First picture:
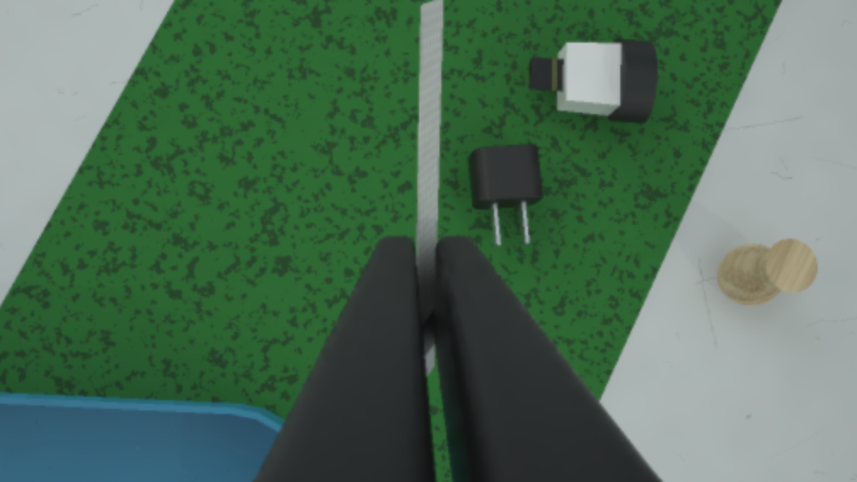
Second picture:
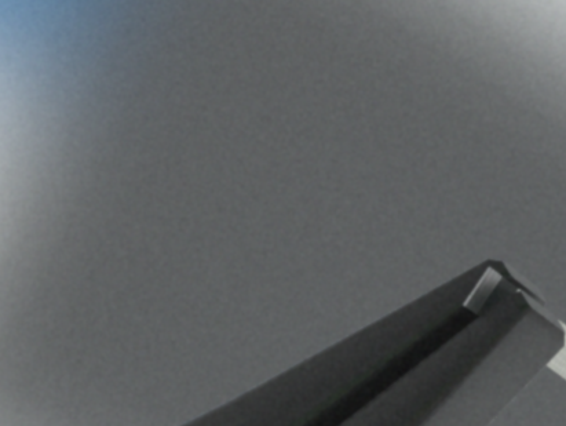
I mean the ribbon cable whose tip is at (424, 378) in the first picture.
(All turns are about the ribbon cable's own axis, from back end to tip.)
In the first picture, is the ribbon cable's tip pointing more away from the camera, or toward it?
Away

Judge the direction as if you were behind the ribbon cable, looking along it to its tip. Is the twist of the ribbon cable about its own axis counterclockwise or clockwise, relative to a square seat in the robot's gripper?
Clockwise
